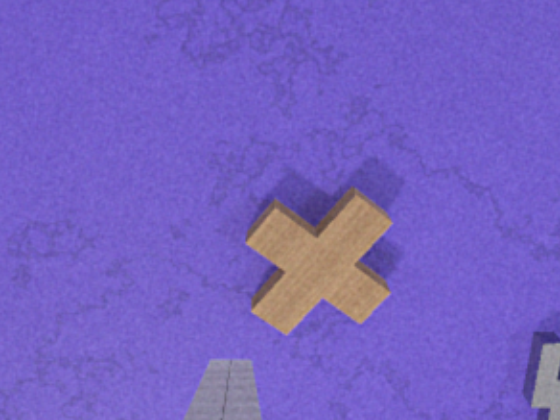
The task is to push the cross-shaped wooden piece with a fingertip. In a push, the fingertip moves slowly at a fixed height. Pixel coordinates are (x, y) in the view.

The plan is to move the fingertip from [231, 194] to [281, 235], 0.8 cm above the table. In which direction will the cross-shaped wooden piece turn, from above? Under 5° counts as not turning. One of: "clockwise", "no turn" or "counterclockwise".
no turn
